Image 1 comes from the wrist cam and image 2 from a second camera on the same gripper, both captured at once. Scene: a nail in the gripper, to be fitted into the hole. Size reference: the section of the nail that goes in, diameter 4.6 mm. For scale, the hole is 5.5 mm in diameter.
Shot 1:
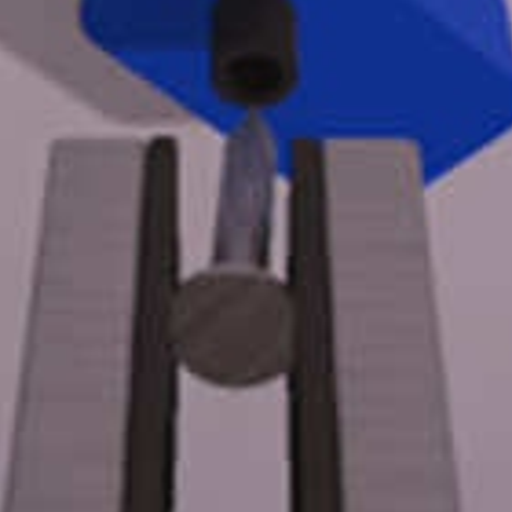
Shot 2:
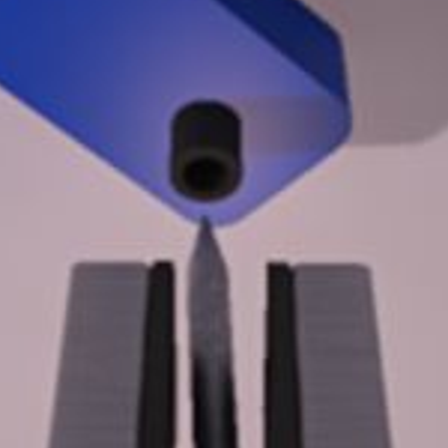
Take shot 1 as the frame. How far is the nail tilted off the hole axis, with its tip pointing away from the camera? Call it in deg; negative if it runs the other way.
15
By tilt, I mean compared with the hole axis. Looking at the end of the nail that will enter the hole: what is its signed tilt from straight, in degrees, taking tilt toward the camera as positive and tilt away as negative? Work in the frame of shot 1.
-15°
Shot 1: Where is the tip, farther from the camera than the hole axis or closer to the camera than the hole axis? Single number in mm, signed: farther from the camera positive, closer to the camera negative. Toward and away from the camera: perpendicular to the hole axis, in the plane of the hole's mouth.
-1.1
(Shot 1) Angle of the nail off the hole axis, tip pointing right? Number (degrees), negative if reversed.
3
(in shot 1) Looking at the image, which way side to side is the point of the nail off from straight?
Right
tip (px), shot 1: (253, 109)
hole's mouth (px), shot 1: (253, 75)
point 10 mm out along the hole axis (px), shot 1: (253, 154)
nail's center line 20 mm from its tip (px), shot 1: (242, 238)
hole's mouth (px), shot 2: (205, 175)
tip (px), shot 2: (204, 216)
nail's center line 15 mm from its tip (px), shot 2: (210, 342)
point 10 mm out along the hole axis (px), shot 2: (204, 238)
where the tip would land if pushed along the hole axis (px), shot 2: (205, 182)
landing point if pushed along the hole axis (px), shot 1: (253, 67)
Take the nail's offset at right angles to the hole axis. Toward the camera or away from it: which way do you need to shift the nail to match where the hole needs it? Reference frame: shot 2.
Toward
